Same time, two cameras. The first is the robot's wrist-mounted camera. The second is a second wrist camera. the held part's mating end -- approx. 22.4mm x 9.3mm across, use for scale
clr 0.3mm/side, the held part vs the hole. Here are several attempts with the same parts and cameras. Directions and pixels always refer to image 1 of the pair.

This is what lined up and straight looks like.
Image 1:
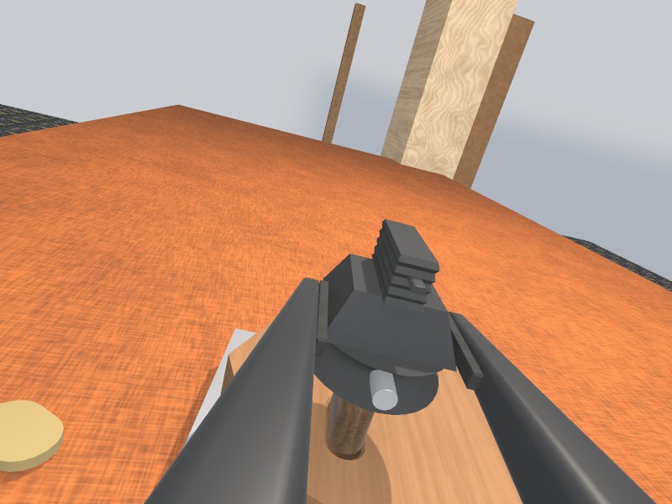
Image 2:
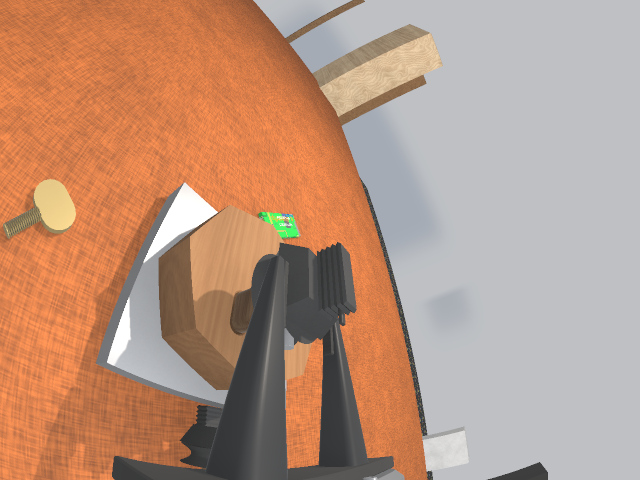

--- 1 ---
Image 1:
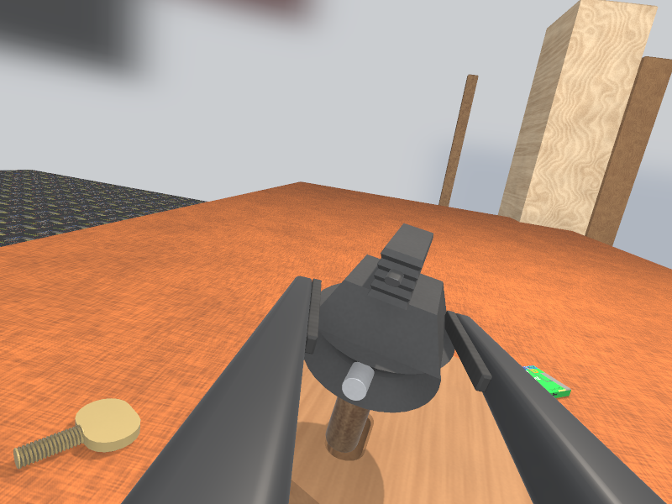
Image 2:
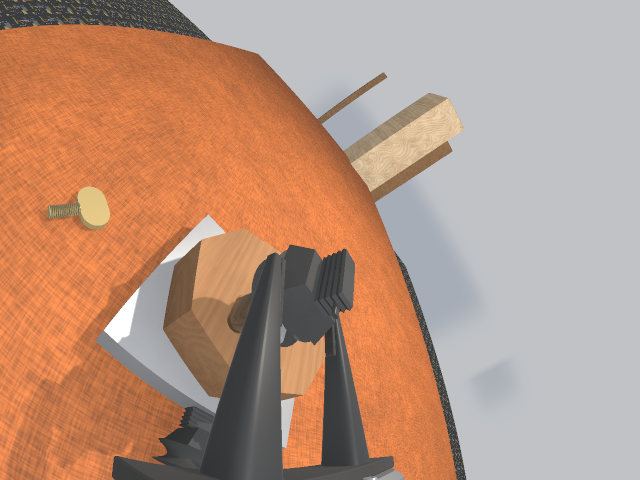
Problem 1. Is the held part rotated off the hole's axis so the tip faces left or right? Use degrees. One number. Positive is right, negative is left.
-7

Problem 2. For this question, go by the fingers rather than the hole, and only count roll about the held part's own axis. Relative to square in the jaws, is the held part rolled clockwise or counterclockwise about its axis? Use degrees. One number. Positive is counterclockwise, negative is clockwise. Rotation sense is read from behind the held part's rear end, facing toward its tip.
-19

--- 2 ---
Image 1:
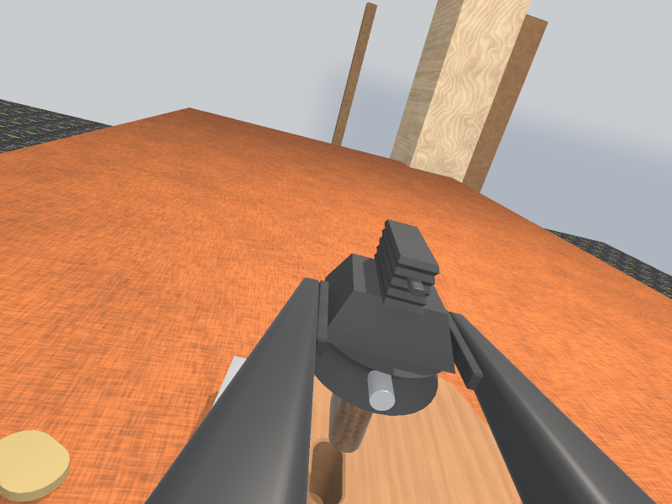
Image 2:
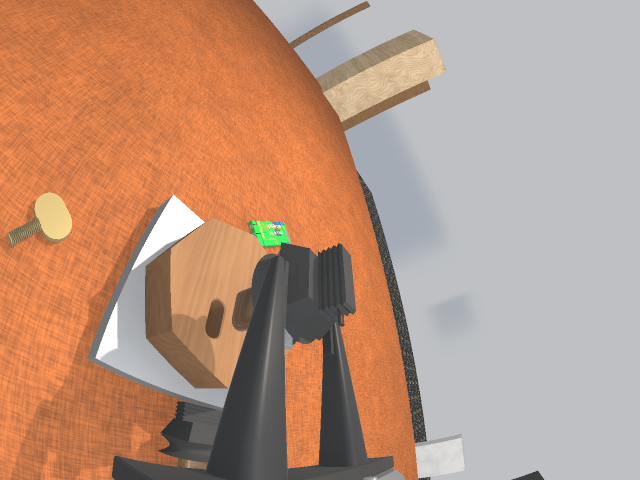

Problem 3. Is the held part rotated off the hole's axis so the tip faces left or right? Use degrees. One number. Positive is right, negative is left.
-1

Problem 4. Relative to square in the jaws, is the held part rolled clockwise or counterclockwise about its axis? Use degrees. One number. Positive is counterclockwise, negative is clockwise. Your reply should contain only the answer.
-1

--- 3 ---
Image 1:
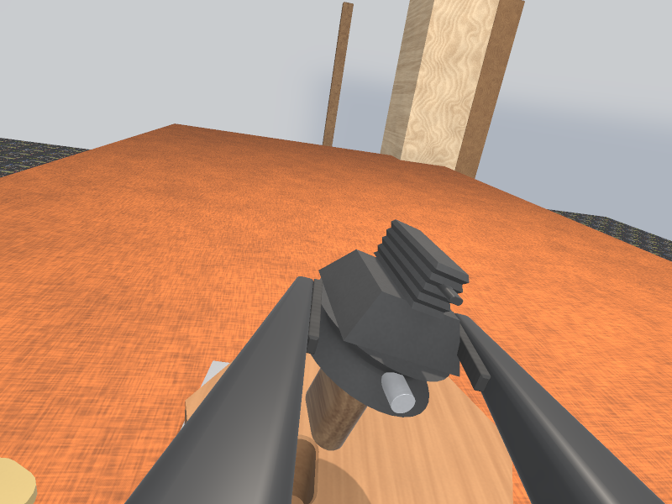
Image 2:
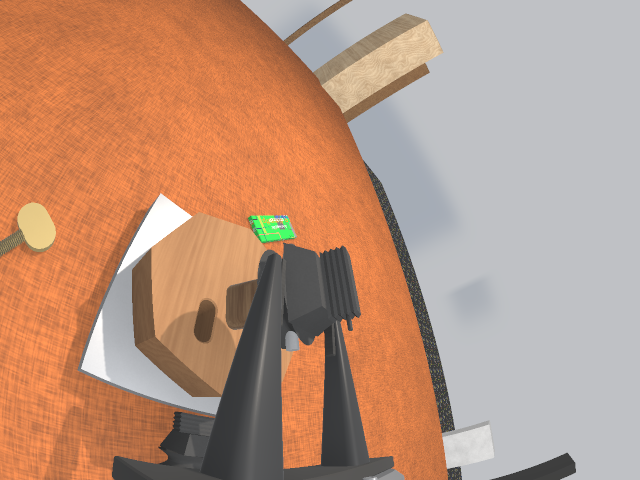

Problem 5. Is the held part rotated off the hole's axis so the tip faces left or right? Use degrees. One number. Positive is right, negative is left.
-17

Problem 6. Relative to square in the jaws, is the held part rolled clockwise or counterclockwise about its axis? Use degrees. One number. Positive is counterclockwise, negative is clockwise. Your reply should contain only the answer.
12

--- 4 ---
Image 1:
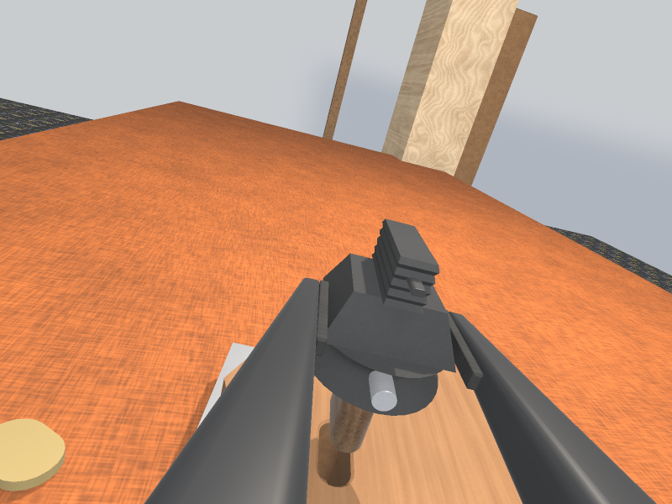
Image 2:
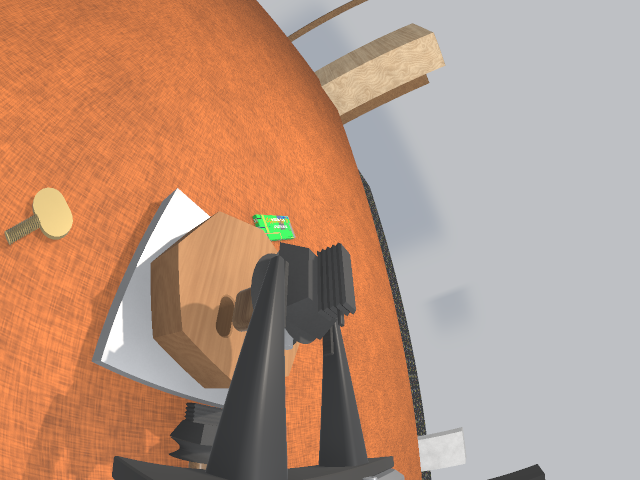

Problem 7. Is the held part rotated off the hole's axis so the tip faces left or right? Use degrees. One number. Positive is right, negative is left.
0

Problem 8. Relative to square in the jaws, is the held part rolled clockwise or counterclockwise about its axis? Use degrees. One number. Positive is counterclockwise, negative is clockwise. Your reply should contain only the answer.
0
